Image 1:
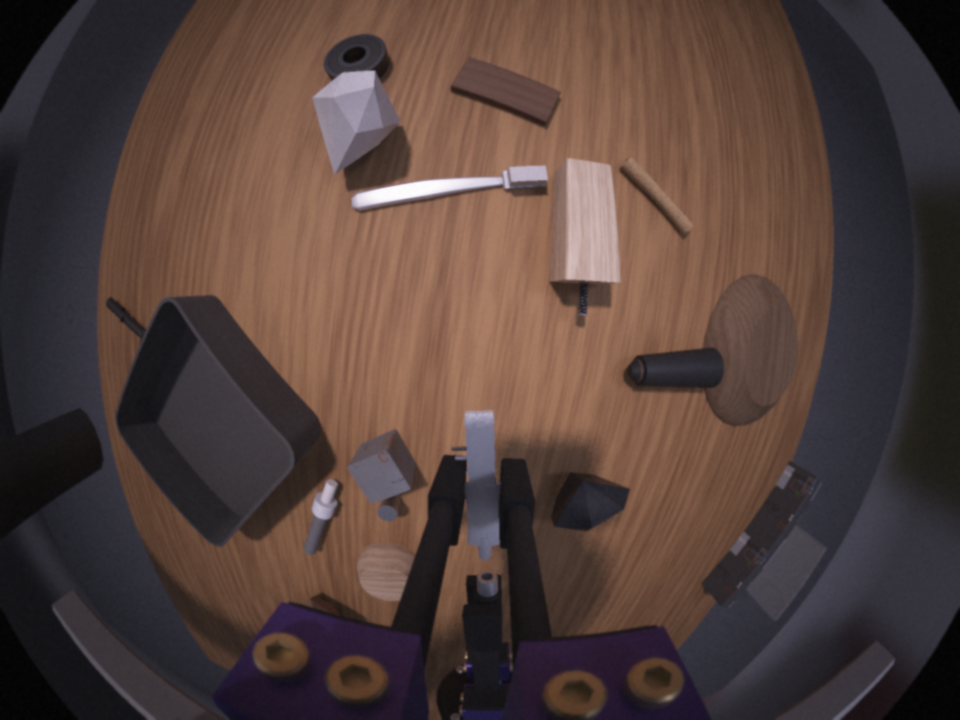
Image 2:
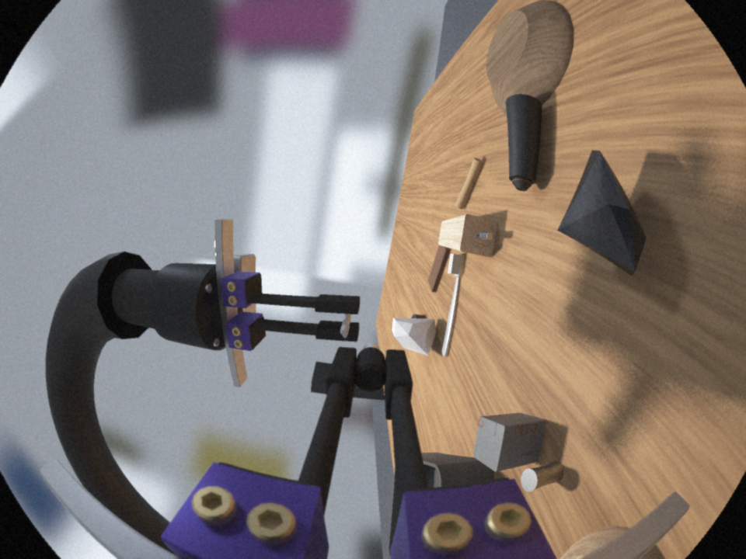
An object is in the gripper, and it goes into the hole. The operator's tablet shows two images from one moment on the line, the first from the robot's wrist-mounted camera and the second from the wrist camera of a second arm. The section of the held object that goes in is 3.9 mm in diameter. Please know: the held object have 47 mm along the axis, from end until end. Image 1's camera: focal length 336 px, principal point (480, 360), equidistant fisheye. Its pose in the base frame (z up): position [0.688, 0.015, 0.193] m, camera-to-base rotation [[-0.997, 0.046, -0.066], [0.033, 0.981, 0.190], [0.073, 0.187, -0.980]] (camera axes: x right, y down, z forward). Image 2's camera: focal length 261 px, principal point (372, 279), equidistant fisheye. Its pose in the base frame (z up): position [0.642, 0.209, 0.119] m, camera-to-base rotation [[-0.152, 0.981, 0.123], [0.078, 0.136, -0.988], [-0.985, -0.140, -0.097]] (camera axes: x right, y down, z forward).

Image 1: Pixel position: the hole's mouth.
(487, 576)
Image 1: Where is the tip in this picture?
(485, 558)
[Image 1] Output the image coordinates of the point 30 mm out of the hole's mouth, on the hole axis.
(484, 510)
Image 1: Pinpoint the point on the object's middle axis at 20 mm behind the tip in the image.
(482, 505)
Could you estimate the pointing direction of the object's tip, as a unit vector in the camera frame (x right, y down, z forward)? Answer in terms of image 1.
[0.04, 0.99, 0.14]
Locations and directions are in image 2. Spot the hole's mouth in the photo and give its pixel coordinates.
(371, 351)
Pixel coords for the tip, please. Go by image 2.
(344, 332)
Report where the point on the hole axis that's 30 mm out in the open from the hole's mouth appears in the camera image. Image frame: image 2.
(372, 328)
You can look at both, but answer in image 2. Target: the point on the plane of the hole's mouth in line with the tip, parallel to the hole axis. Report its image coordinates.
(337, 348)
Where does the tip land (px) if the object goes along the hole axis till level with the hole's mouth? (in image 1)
(487, 602)
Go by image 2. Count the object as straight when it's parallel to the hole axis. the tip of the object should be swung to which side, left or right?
left
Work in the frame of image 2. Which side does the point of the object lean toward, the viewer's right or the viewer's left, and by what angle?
The viewer's right, 3°
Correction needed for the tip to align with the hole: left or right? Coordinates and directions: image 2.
right
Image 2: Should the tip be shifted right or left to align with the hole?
right
